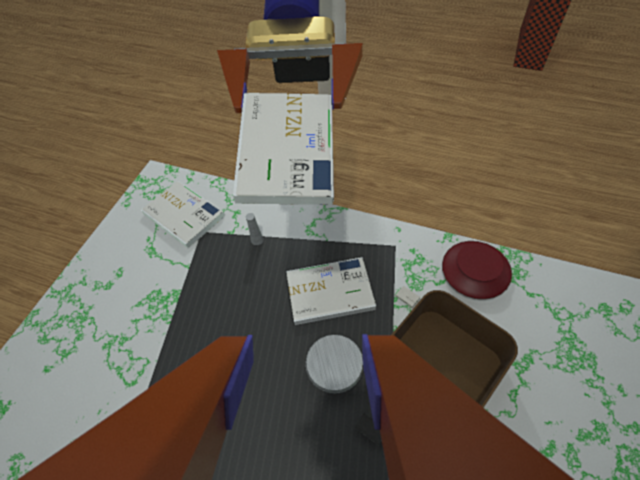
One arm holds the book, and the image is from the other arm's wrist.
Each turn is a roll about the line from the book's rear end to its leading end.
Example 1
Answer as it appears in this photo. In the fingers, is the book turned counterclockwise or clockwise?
clockwise

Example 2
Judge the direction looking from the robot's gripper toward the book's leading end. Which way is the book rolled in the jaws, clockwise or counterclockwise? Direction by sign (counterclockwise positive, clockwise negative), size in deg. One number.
5

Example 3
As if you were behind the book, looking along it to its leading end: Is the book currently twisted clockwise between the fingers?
no
